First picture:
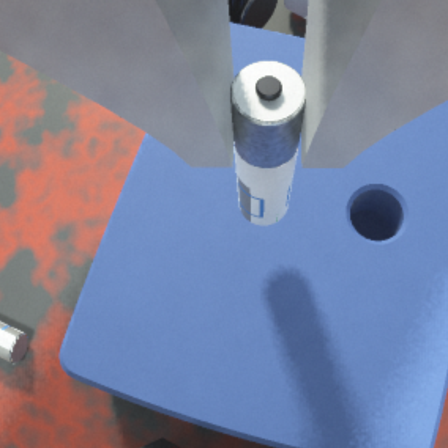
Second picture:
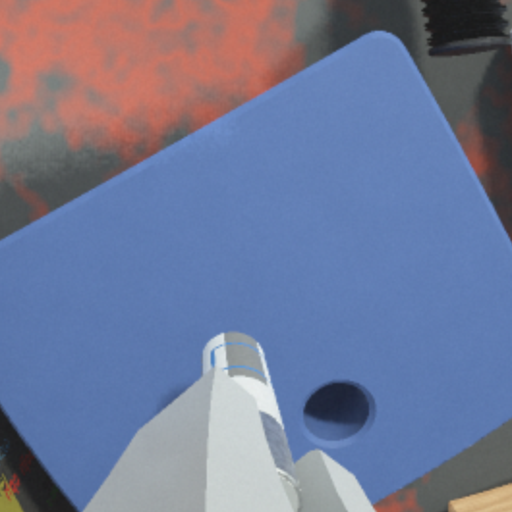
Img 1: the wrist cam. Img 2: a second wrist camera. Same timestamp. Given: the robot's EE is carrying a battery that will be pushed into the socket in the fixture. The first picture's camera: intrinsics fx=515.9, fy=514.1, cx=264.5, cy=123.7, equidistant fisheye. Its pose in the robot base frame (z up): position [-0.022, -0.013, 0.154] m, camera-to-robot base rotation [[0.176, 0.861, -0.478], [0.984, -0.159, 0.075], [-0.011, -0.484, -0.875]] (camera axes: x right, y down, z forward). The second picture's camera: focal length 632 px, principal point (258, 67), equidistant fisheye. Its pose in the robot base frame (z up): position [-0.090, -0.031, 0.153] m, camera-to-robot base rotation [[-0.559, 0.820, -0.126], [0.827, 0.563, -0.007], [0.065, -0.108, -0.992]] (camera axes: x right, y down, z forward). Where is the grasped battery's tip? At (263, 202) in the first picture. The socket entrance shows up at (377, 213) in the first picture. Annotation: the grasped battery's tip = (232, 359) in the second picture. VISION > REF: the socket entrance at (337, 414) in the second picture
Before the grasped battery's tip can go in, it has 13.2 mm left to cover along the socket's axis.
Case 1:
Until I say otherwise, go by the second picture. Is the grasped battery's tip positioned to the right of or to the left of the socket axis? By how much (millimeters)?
Left, 15.3 mm
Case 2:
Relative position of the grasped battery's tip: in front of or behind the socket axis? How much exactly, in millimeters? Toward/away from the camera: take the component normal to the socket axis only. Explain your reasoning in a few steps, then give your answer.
The second picture: tip at (232, 359), socket at (337, 414)
The first picture: tip at (263, 202), socket at (377, 213)
Let g be the gap along the axis, d the offset away from the second picture's camera, and s the offset to the right in the second picture
s ≈ -15.3 mm
In the second picture it looks -15.4 mm out along the axis: 0.46 g + 0.88 d + 0.11 s = -15.4
In the first picture it looks -21.9 mm across the axis (right is positive): 1.0 d - 0.04 s = -21.9
Solving: g = 13.2 mm, d = -22.5 mm
Answer: In front, 22.5 mm
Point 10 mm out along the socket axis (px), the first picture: (386, 198)
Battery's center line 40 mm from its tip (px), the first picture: (267, 105)
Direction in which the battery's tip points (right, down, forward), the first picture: [-0.02, 0.48, 0.88]
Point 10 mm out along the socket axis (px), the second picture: (347, 436)
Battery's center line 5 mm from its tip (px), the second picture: (234, 371)
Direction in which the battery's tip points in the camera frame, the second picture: [-0.09, 0.09, 0.99]
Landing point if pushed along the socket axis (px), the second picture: (230, 336)
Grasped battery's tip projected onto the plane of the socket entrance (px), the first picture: (264, 221)
